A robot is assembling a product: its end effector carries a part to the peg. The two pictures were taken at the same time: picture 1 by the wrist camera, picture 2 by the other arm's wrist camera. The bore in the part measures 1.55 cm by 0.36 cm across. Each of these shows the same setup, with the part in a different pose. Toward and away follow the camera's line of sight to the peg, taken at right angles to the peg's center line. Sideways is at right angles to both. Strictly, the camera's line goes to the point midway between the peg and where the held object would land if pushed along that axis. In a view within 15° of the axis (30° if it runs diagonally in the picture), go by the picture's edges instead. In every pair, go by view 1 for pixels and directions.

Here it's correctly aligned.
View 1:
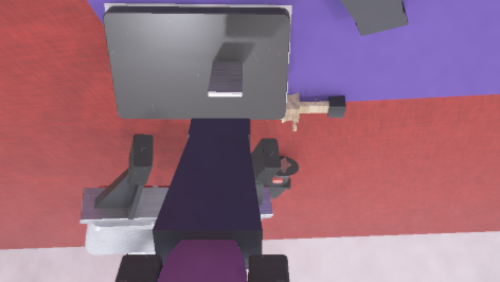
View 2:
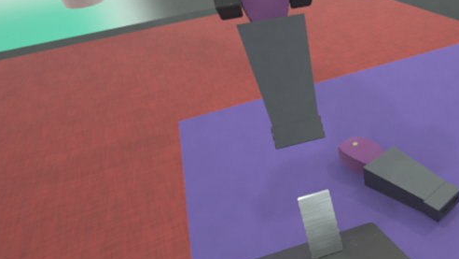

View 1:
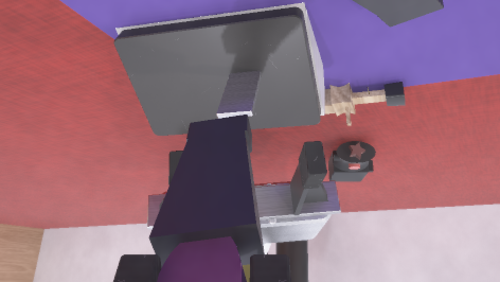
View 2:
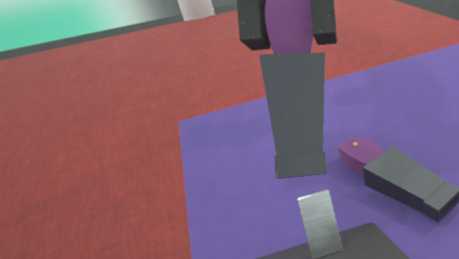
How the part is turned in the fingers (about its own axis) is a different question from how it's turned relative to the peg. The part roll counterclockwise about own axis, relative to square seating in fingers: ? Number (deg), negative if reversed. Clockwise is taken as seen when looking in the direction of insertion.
11

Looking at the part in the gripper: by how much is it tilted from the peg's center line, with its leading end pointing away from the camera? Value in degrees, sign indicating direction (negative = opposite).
8

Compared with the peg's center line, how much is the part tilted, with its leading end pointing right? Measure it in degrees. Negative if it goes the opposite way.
-7

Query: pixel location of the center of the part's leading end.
(221, 128)

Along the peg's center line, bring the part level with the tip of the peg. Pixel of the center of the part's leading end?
(225, 113)

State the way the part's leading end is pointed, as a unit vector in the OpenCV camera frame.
[-0.01, -0.46, 0.89]

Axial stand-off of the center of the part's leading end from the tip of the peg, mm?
9 mm

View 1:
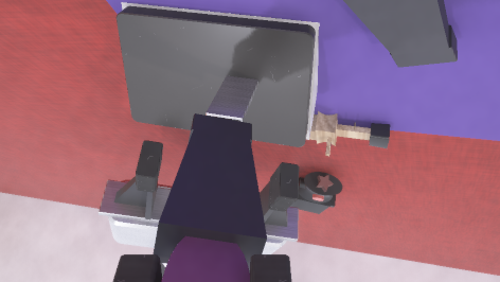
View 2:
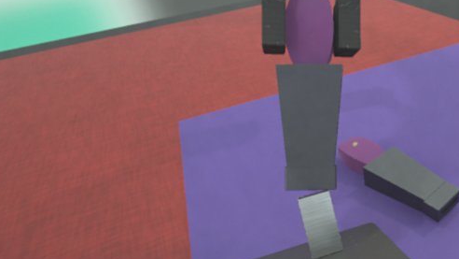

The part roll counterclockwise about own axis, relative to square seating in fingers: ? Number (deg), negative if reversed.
-12

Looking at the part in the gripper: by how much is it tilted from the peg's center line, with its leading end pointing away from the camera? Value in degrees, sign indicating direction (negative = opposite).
7

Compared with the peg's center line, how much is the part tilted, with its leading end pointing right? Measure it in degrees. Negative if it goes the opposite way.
-12

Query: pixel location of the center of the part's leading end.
(221, 128)

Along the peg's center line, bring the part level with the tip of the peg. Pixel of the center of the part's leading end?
(223, 124)

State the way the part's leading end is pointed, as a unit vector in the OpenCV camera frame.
[-0.01, -0.46, 0.89]

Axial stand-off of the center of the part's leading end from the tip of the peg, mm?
3 mm

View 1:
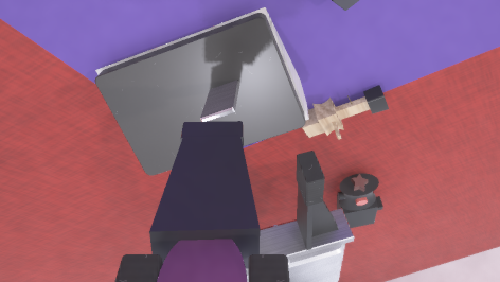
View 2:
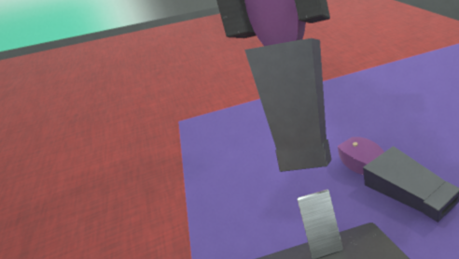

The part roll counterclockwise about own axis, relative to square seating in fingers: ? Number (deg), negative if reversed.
0

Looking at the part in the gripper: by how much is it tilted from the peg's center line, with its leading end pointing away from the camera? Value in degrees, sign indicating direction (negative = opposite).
-4

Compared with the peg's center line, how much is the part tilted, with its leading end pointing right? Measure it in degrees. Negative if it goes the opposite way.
-6

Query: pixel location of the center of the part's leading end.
(213, 132)

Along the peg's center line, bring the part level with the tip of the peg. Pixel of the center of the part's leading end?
(217, 116)

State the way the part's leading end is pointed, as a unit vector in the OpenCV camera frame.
[-0.05, -0.43, 0.90]

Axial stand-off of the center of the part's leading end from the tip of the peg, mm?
13 mm

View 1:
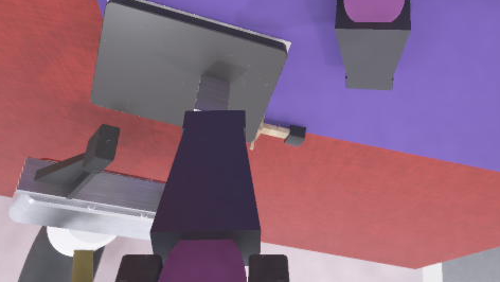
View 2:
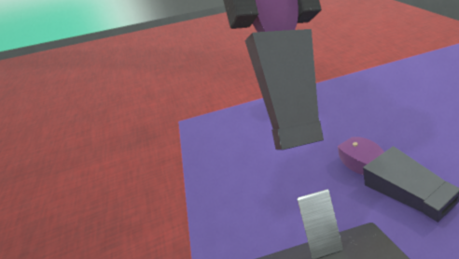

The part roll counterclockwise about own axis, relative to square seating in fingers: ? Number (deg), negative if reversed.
0

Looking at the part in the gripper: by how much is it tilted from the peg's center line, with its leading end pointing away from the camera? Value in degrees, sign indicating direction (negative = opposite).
-1

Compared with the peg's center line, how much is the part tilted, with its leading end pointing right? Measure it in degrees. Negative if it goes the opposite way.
-2

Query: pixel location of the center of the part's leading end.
(215, 120)

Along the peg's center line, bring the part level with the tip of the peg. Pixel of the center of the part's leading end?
(220, 88)

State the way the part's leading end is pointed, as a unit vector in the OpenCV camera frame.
[-0.04, -0.51, 0.86]

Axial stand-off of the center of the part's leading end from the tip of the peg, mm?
21 mm
